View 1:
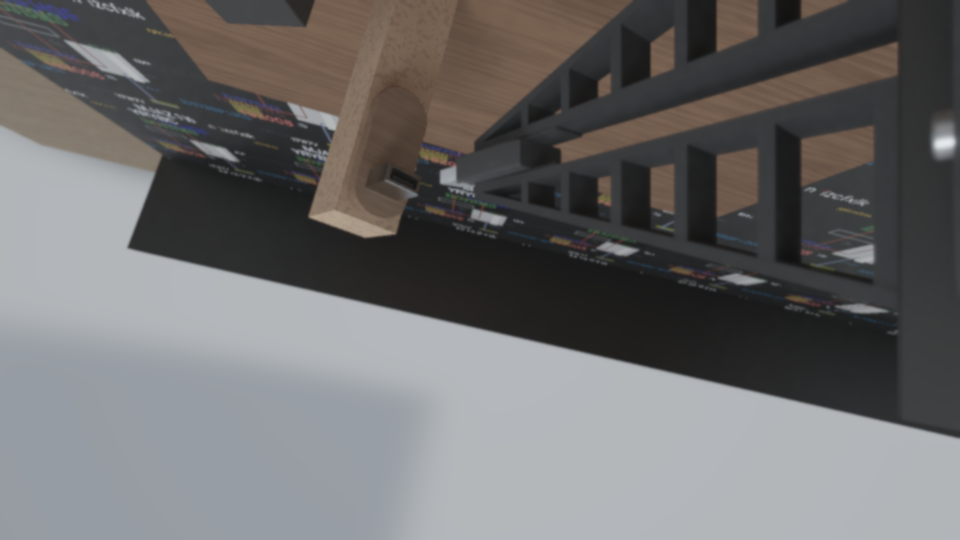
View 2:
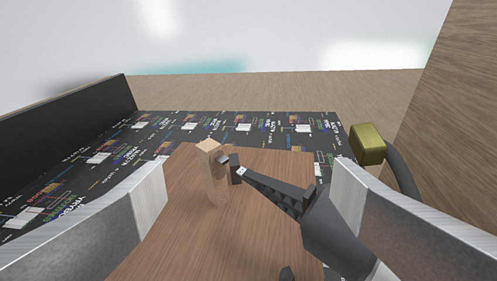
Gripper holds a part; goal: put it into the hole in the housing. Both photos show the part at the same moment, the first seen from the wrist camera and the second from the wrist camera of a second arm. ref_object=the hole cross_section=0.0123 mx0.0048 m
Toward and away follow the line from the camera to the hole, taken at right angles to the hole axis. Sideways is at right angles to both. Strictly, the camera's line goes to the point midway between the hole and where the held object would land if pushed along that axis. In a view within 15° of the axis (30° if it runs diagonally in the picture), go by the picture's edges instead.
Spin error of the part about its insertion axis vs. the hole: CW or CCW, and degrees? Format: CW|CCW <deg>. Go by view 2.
CCW 16.1
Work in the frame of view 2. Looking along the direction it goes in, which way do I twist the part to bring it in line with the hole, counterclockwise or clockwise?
Twist it 16.1° clockwise.
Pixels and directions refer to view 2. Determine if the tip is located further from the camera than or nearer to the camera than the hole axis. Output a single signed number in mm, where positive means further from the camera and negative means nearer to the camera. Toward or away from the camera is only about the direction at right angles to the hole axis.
-5.1
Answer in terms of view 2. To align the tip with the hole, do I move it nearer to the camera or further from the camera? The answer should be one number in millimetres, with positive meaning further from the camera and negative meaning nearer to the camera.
5.1
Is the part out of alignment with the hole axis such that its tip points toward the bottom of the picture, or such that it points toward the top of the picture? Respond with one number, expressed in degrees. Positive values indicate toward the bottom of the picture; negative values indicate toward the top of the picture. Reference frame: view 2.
0.0
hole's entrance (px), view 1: (404, 178)
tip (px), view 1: (454, 179)
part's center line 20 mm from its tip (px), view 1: (494, 169)
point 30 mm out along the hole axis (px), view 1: (448, 165)
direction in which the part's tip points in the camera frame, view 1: [-0.64, -0.01, 0.77]
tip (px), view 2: (239, 169)
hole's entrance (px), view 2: (225, 162)
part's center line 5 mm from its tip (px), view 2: (241, 171)
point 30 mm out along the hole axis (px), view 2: (238, 170)
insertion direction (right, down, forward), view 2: [-0.72, -0.34, 0.60]
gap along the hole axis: 33.1 mm
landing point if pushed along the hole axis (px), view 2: (224, 160)
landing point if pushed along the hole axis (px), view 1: (405, 192)
